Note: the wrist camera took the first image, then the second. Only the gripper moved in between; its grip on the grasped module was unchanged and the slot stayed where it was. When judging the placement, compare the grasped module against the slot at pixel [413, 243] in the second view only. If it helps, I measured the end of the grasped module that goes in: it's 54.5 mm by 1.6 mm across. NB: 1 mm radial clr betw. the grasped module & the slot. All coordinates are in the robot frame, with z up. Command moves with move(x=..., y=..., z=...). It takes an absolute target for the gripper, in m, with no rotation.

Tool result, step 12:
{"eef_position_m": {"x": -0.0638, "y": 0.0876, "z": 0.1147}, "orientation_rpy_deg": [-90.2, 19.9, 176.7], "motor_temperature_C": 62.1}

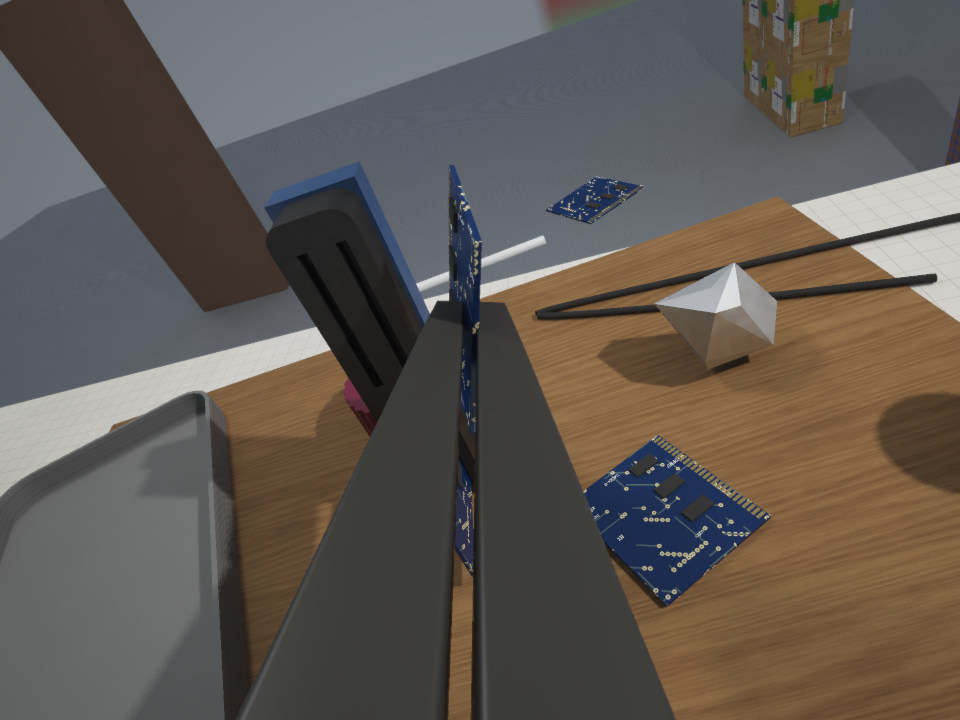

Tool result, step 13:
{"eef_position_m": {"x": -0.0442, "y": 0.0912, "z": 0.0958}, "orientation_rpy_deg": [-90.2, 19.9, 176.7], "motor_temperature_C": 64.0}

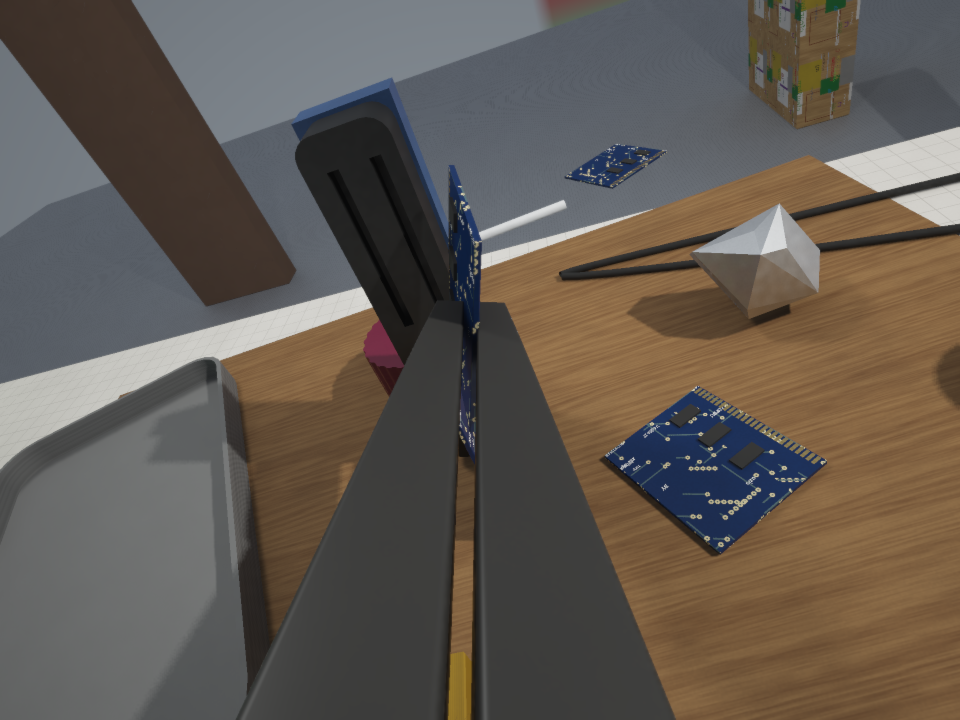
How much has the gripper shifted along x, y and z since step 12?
{"x": 0.0196, "y": 0.0036, "z": -0.0189}
